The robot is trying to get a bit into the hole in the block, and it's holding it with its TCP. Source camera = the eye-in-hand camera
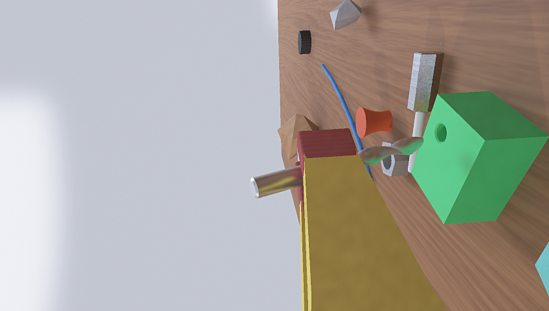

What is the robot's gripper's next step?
Tilt the bit's tail end 9 deg up in the image and 18 deg farther from the camera, pivoting on its leading end. Move the bit 3.3 mm up in the image and 3.1 mm farther from the camera. Then push it straight in.
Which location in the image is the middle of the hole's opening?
(440, 133)
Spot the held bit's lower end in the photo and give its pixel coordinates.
(418, 143)
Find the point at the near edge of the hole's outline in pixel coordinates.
(445, 132)
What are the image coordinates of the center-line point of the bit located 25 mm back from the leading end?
(360, 159)
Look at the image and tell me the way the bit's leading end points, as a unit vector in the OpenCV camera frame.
[0.91, -0.22, 0.34]
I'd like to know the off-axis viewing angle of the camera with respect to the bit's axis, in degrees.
45
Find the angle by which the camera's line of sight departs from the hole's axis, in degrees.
59
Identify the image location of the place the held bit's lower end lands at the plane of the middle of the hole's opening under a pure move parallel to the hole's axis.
(445, 141)
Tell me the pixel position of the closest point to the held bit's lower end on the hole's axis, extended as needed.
(413, 134)
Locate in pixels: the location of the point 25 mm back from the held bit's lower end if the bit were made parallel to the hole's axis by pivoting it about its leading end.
(348, 148)
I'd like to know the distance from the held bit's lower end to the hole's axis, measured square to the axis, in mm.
4.5
